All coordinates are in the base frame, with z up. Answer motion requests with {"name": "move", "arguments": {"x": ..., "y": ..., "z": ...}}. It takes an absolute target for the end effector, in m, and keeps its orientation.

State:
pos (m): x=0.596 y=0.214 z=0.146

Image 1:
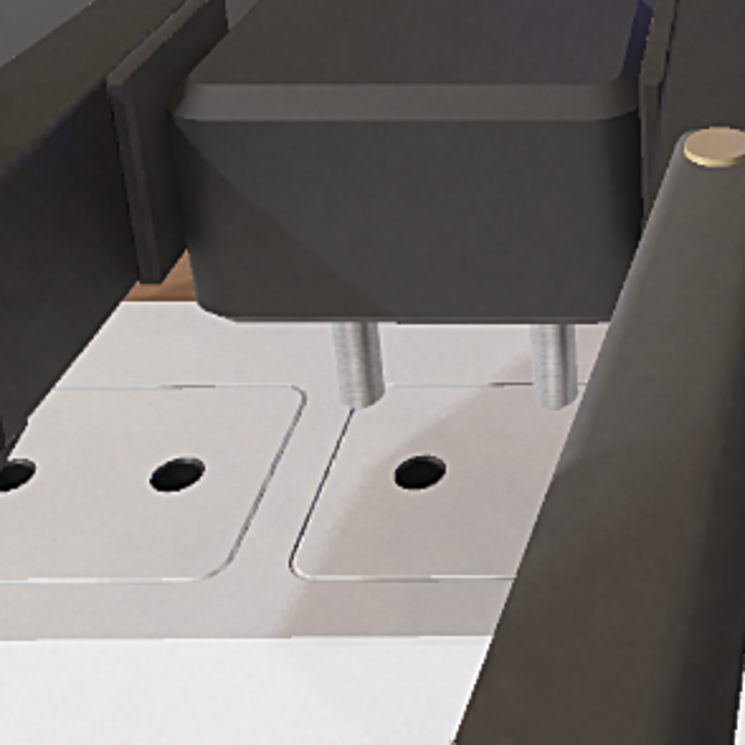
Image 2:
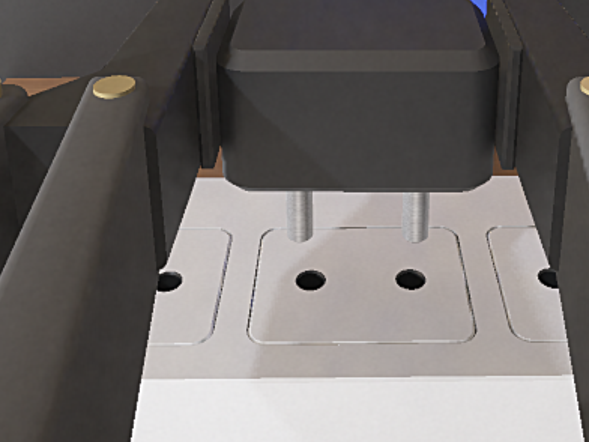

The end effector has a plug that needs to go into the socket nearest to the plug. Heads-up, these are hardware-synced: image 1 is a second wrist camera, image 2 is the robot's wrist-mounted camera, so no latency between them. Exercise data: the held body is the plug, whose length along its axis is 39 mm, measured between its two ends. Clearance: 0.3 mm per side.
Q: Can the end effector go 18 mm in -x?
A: {"name": "move", "arguments": {"x": 0.578, "y": 0.214, "z": 0.146}}
